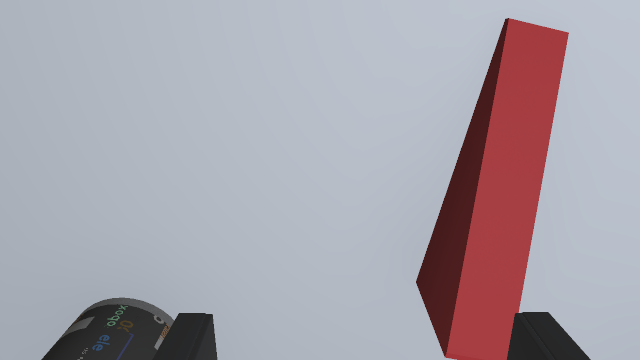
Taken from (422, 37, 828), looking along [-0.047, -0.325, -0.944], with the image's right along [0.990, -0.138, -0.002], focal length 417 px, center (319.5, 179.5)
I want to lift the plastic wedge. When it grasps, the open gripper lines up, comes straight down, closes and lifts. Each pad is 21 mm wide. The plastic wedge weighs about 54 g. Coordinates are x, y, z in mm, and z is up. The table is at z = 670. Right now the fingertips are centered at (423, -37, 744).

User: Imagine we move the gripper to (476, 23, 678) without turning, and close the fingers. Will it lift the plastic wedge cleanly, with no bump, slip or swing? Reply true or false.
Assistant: true

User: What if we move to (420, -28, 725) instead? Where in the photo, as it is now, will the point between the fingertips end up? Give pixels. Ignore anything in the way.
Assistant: (345, 276)
